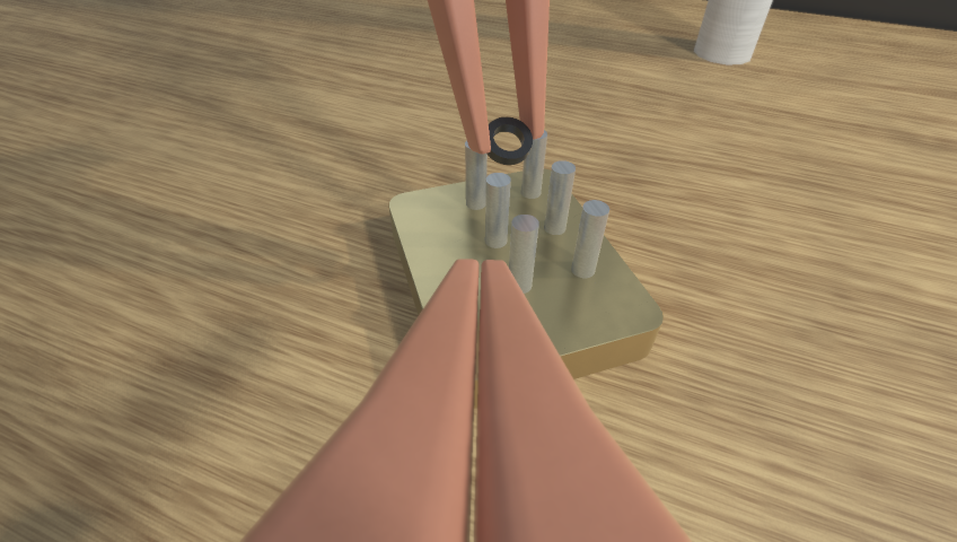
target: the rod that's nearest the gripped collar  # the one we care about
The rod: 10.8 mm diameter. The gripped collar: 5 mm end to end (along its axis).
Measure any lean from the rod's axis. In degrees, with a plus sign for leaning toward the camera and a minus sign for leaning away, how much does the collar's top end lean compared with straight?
+25°
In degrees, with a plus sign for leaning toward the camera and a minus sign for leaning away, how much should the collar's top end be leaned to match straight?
-25°
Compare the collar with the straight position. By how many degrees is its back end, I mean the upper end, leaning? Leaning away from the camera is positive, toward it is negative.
-25°
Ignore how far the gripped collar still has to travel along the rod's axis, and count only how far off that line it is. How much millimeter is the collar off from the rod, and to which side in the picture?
3 mm to the right
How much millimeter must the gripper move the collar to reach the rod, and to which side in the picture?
3 mm to the left
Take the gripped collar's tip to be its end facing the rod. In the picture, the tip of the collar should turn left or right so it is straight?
right
